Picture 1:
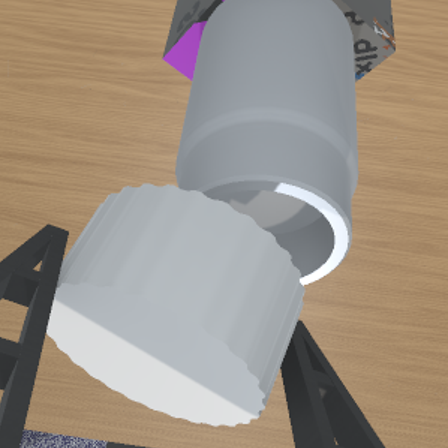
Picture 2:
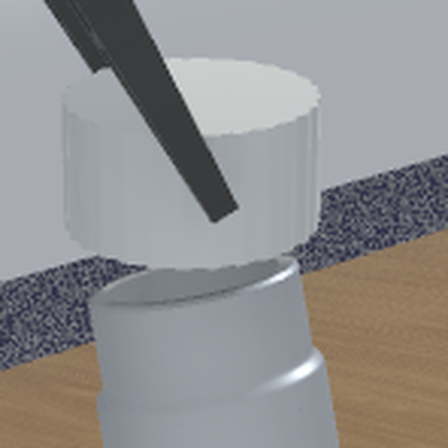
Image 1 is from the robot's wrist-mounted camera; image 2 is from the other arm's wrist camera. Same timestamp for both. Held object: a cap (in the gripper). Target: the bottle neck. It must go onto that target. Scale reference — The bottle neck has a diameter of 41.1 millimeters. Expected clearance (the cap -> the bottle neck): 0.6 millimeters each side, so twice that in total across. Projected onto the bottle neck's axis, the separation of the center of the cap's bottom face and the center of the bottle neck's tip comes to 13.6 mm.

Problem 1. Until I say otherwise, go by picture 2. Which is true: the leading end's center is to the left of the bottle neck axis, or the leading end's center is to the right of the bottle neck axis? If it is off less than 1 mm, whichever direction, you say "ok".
Right
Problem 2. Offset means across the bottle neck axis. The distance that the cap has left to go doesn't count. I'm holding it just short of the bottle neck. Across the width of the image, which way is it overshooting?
To the right.
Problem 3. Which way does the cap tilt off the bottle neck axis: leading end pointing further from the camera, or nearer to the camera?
Further
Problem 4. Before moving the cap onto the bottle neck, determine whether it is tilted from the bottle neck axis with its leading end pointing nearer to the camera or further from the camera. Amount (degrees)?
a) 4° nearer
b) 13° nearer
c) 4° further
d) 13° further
d
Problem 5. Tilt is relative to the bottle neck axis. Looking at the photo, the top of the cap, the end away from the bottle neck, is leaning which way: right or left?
right
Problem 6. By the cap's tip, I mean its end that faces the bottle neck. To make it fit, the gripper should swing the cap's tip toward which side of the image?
Right
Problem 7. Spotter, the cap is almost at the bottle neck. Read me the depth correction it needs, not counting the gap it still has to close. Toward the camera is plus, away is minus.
-14.4 mm
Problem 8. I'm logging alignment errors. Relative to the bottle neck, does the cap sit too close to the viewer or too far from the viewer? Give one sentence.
It sits too close to the viewer.
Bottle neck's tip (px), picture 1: (259, 241)
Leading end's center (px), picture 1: (195, 267)
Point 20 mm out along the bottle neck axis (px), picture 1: (253, 315)
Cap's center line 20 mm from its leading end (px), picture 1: (155, 345)
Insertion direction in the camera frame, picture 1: [0.13, -0.81, 0.57]
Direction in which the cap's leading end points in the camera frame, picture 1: [0.39, -0.76, 0.51]
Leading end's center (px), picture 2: (192, 218)
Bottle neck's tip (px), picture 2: (193, 278)
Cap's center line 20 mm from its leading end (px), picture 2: (191, 115)
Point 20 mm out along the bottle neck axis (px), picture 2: (175, 176)
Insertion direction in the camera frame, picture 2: [0.17, 0.98, 0.03]
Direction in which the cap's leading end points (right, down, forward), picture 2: [-0.01, 0.97, 0.24]
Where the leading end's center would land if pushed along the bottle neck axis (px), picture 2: (205, 291)
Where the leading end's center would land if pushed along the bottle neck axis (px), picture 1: (203, 218)
